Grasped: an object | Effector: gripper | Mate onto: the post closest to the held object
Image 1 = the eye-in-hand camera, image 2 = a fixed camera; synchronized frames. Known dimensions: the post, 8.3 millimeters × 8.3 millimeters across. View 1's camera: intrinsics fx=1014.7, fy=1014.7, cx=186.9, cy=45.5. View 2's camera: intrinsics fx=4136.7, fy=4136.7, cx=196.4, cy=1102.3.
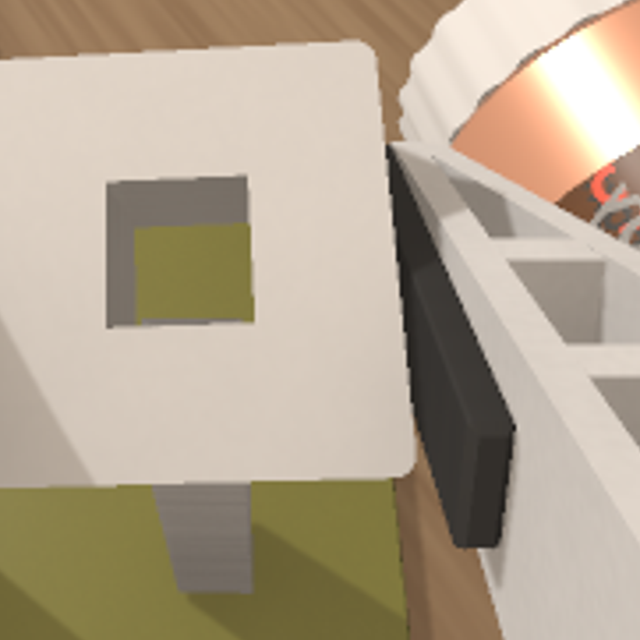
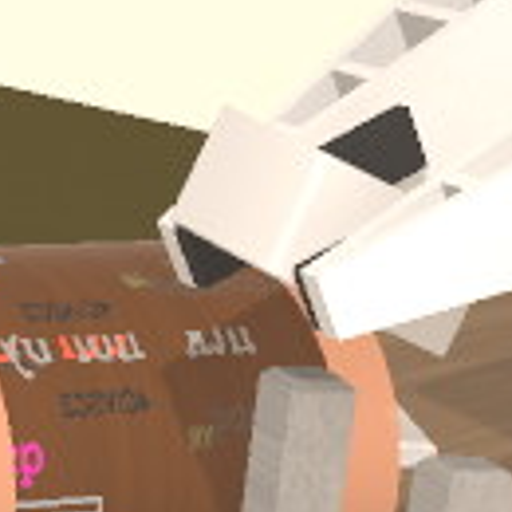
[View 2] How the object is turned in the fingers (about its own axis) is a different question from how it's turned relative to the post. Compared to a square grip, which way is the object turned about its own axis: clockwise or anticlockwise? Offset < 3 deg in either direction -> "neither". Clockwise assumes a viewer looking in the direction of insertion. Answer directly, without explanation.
neither
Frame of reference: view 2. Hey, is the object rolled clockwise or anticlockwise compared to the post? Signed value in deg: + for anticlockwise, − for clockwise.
+2
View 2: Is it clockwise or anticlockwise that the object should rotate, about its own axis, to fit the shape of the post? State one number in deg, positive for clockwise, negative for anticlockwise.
+2
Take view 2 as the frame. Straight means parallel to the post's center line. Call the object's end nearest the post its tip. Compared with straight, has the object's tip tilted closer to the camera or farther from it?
Closer to the camera.
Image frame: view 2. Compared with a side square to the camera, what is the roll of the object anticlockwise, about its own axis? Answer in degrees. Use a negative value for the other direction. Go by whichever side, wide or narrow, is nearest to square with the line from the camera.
+31
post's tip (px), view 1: (188, 360)
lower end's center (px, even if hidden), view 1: (195, 285)
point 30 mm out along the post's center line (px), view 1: (155, 127)
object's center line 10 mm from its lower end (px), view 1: (183, 261)
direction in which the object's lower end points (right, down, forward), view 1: [0.08, 0.37, 0.93]
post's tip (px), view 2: (309, 373)
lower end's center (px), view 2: (305, 288)
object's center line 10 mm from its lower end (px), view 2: (345, 205)
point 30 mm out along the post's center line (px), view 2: (346, 104)
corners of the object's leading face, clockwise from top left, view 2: (165, 217), (340, 301), (447, 360), (267, 274)
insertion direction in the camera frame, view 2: [-0.12, 0.92, 0.38]
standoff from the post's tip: 9.3 mm
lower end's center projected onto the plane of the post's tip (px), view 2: (294, 370)
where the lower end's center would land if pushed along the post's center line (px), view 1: (202, 343)
